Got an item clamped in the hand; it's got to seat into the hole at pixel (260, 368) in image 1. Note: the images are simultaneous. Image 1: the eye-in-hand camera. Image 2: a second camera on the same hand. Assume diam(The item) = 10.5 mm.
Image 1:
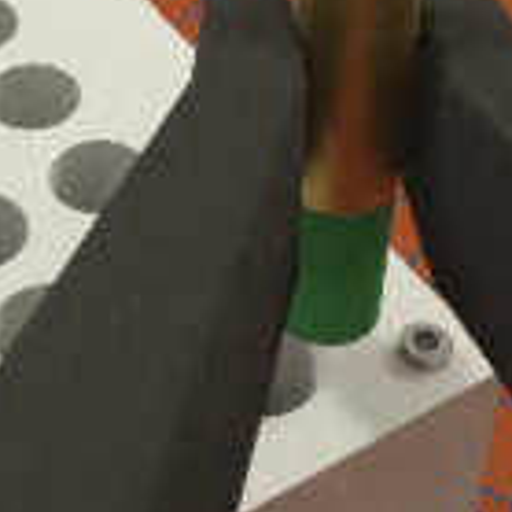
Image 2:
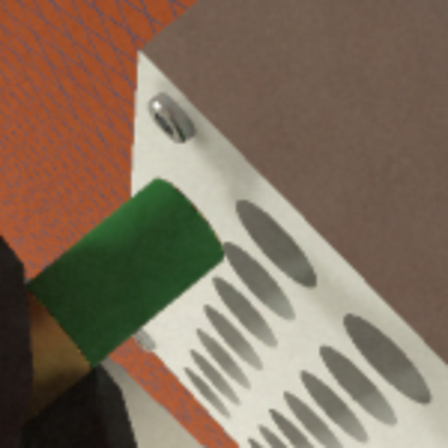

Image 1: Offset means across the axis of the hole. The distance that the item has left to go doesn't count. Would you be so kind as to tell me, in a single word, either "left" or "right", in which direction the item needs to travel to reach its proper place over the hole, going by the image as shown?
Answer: left
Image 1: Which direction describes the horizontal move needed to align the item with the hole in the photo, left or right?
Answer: Left
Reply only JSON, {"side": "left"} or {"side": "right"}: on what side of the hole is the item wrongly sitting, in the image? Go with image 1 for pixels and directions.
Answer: {"side": "right"}
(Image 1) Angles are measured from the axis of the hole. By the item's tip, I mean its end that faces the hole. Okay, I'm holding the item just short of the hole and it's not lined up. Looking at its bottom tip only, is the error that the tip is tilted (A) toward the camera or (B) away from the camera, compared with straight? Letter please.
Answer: A
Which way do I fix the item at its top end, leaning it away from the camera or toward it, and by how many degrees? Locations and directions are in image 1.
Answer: Toward the camera, 2.4°
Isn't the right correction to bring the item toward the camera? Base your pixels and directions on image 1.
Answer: Yes
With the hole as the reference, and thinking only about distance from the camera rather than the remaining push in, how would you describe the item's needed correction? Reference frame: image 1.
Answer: Closer to the camera
